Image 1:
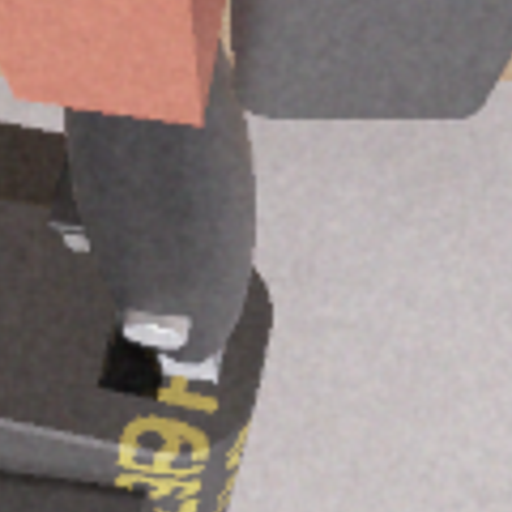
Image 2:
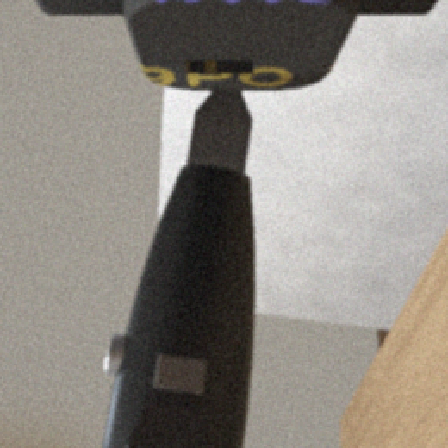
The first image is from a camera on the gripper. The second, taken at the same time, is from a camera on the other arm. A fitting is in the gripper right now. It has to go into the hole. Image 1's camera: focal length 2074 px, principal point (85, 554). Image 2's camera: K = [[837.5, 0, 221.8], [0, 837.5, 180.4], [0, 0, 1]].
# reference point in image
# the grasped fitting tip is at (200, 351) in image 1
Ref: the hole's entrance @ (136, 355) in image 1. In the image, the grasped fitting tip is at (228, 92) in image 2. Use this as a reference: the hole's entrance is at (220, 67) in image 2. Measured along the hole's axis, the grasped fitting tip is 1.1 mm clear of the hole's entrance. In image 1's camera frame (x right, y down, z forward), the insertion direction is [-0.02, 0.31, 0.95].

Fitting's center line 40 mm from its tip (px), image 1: (150, 111)
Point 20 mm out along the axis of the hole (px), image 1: (151, 216)
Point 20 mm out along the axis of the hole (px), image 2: (220, 310)
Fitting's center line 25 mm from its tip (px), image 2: (182, 382)
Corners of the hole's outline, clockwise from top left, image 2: (184, 59), (255, 60), (253, 74), (186, 73)
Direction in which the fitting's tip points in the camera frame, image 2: [0.15, -0.96, 0.25]
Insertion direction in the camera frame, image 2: [0.00, -0.99, 0.15]
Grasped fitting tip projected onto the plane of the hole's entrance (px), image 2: (228, 80)
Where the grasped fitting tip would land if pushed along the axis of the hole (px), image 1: (199, 358)
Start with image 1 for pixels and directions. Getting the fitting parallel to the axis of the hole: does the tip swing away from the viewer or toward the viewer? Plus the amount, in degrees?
Toward, 8.1°
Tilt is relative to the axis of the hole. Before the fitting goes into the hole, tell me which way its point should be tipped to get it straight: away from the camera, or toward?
Toward
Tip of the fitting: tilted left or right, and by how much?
Right by 6.5°
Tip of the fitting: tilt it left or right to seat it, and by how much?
Left by 6.5°
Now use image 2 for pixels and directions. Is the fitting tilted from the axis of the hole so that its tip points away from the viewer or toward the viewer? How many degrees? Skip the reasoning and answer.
Away, 6.1°
